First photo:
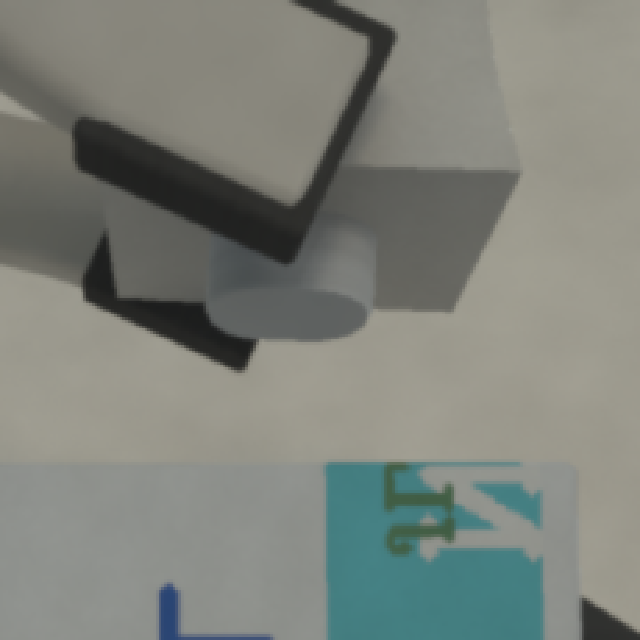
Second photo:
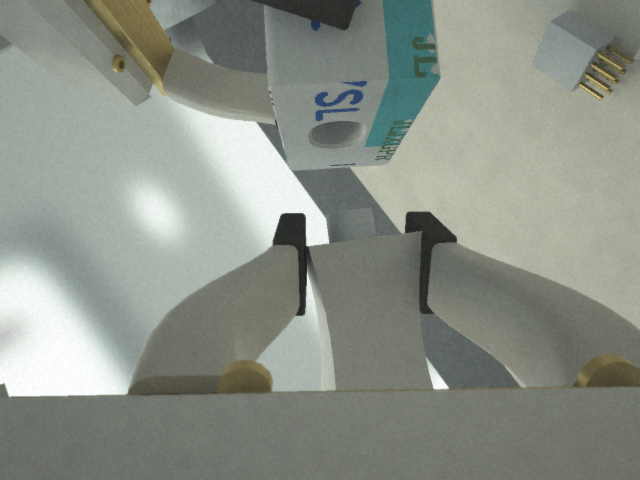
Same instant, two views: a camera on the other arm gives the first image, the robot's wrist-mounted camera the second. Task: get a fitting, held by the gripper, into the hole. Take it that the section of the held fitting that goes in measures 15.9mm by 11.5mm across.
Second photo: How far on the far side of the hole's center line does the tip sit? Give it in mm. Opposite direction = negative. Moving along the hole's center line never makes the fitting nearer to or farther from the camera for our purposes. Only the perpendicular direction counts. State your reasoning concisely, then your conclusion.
The second photo: tip at (347, 212), hole at (337, 136)
The first photo: tip at (287, 316), hole at (209, 498)
Let g be the gap along the axis, d the offset away from the second photo's camera, and s the offset to the right in the second photo
s ≈ 1.3 mm
In the second photo it looks 19.6 mm out along the axis: 0.94 g + 0.35 d = 19.6
In the first photo it looks 7.6 mm across the axis (right is positive): 0.98 d - 0.18 s = 7.6
Solving: g = 17.9 mm, d = 8.0 mm
=> 8.0

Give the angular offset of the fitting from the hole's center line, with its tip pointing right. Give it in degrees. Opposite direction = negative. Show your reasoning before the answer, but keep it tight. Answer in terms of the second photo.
Tip at (347, 212)
30 mm back along its center line: (363, 325)
If it were straight, that would be at (356, 327)
The difference has a component of 7.1 px right
At about 3.87 px/mm, that's 7.1 / 3.87 = 1.8 mm
Its rear end leans asin(1.8 / 30) = 3° that way, so its tip points left
=> -3

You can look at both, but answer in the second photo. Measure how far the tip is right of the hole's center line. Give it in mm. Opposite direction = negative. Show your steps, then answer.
Tip at (347, 212), hole at (337, 136)
Gap along the axis ≈ 18.0 mm
Pushed straight in, it lands at (343, 146)
Its miss has a component of 5.1 px right
Scale that way ≈ 3.89 px/mm
Offset = 5.1 / 3.89 = 1.3 mm
=> 1.3

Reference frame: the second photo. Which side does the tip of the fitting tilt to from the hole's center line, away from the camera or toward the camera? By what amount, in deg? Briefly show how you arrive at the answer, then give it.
Tip at (347, 212)
30 mm back along its center line: (363, 325)
If it were straight, that would be at (356, 327)
The difference has a component of 1.4 px away from the camera
At about 0.5 px/mm, that's 1.4 / 0.5 = 2.8 mm
Its rear end leans asin(2.8 / 30) = 5° that way, so its tip points toward the camera
=> Toward, 5 deg

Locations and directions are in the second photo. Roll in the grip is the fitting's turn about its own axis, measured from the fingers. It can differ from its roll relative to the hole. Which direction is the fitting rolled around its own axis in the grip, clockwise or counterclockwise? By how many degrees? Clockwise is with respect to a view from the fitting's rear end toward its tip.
Clockwise, 6 deg

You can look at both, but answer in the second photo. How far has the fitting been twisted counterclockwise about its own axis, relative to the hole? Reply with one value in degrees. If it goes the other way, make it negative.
-5

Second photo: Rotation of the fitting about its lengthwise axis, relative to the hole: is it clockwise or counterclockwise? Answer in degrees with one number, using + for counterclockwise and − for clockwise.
-5
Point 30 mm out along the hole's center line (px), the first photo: (206, 183)
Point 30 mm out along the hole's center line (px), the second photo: (345, 256)
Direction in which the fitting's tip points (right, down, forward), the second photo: [-0.13, -0.99, 0.01]
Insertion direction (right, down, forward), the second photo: [-0.07, -0.99, 0.10]
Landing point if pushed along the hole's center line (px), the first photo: (289, 503)
